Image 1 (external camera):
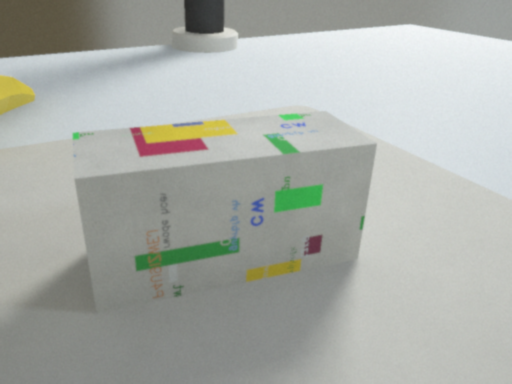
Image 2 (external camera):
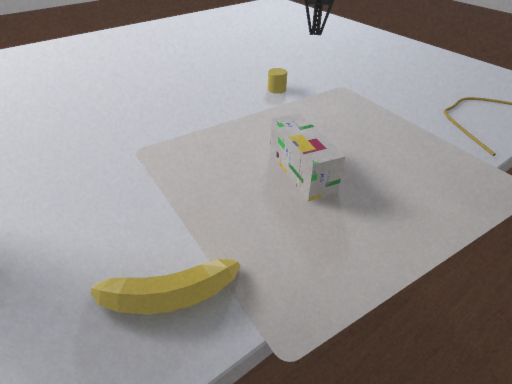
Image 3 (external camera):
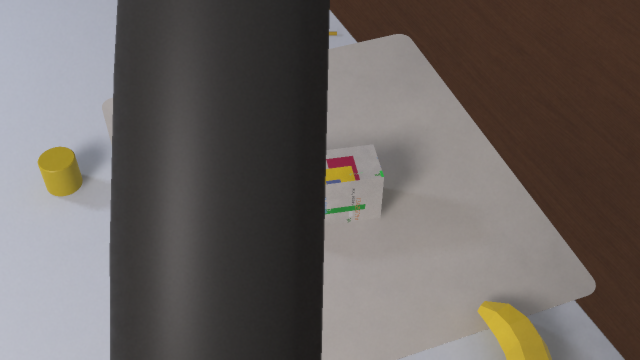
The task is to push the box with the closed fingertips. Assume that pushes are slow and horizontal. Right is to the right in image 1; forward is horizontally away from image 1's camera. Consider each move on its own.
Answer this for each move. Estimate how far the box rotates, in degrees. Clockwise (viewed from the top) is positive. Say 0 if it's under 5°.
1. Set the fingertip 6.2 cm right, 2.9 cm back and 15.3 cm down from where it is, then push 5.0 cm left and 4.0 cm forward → -32
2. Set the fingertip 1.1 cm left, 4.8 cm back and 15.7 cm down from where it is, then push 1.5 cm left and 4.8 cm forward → 35
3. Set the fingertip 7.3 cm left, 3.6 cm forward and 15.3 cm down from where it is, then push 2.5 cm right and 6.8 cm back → -41
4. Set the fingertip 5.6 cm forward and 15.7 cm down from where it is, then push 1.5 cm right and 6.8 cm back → 52
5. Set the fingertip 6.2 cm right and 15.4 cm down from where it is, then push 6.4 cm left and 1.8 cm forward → -16
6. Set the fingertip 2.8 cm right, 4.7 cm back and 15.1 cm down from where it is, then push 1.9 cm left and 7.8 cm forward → -46
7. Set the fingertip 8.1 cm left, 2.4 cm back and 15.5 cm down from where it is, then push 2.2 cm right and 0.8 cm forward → 0
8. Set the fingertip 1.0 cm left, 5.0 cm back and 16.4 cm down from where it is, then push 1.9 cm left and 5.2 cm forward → 38
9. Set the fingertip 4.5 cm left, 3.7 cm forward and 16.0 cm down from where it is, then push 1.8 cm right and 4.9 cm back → -41
